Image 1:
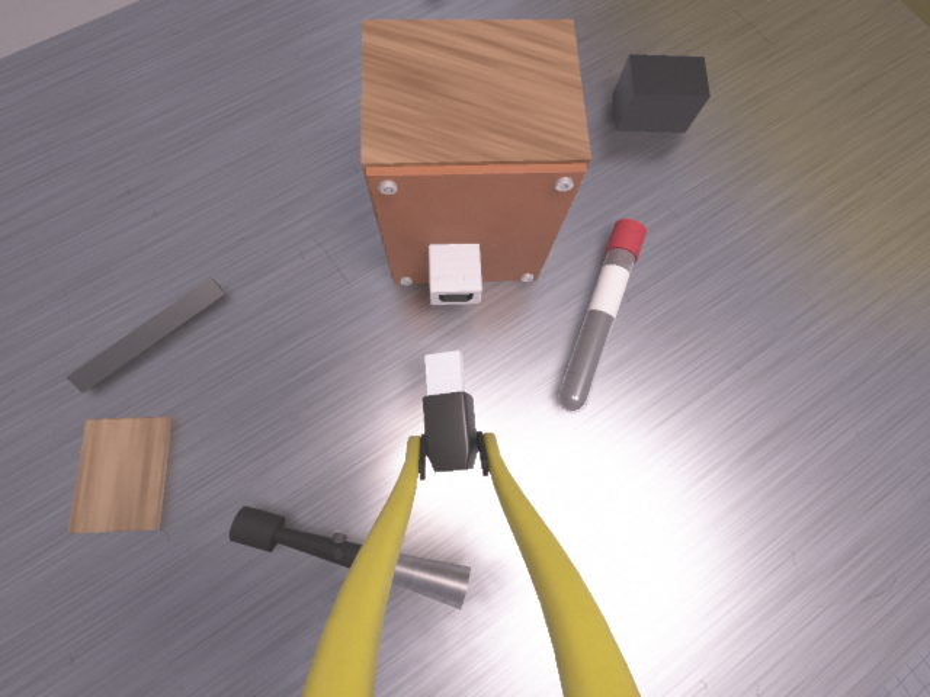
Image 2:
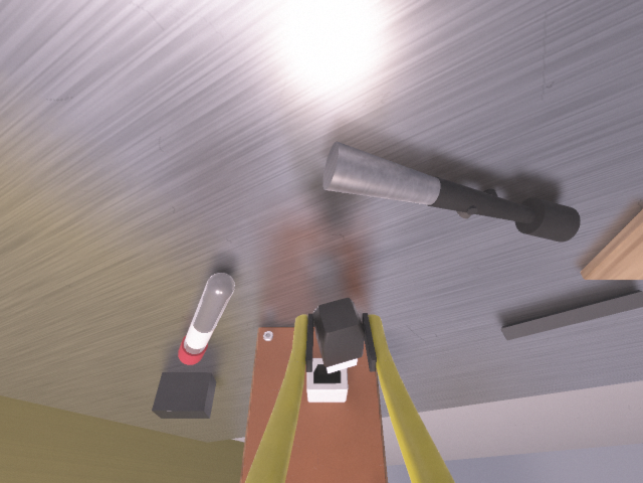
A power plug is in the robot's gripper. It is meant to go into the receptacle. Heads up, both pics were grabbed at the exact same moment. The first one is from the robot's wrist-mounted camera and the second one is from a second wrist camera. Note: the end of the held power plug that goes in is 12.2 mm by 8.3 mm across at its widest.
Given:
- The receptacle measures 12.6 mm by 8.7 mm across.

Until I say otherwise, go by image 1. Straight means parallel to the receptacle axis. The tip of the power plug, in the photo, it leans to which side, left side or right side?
left
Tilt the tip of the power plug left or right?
Right
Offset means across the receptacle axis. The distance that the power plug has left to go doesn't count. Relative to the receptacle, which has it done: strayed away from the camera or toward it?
toward
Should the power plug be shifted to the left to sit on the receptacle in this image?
No
